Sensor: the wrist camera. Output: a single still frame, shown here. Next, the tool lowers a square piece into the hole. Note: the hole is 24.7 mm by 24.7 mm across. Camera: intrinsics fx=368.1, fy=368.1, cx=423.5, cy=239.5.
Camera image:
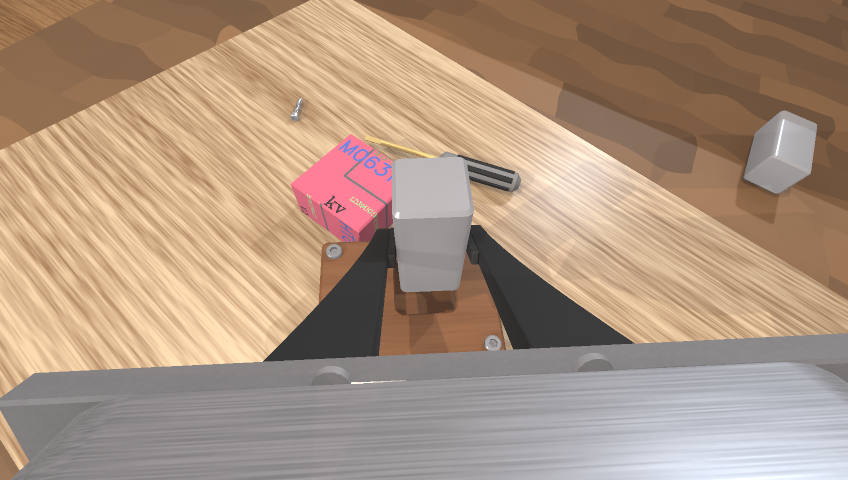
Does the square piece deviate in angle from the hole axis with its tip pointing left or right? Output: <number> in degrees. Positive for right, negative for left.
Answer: 5.0

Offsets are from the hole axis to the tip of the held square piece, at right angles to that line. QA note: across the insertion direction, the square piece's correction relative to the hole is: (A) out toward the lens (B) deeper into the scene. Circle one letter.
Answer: A

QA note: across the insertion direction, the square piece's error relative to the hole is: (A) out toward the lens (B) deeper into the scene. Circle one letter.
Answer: B

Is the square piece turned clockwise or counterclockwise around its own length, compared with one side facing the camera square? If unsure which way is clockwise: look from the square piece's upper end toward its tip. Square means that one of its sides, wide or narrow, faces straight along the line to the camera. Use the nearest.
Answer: counterclockwise

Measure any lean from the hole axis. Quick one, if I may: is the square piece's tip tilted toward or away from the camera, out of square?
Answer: Toward

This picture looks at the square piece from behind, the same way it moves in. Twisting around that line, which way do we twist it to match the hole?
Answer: Counterclockwise.

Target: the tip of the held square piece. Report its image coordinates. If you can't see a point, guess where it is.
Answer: [428, 266]

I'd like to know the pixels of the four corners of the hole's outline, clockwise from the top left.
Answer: [393, 258], [450, 255], [458, 311], [396, 314]

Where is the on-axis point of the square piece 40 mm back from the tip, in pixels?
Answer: [430, 203]

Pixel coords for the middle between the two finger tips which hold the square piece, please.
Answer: [428, 231]

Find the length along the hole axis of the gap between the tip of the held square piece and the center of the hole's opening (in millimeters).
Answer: 8.5 mm

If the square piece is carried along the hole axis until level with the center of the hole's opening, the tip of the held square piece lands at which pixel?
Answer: [426, 275]

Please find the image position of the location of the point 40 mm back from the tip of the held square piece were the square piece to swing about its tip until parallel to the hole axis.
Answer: [440, 211]
